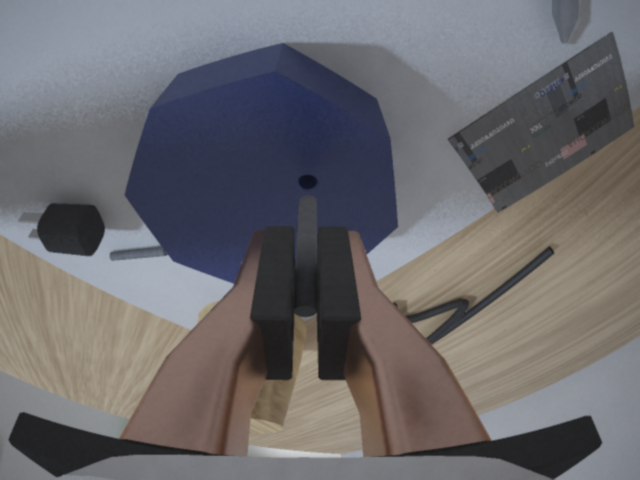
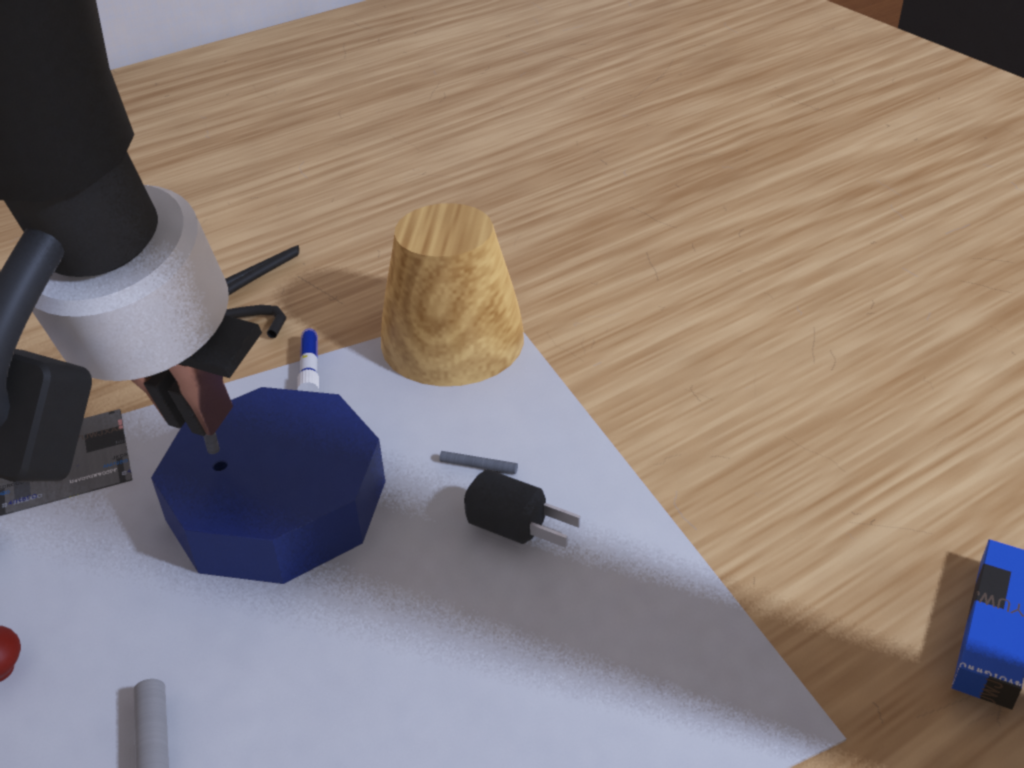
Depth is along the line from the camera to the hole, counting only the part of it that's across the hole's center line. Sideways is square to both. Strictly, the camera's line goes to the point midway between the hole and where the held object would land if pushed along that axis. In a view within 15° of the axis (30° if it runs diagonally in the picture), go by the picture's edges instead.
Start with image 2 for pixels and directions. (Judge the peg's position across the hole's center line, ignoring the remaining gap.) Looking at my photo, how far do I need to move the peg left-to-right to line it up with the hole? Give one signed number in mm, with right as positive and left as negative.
+0.9 mm

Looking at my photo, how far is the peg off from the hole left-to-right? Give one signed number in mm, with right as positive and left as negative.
-0.9 mm

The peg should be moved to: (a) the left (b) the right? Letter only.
b
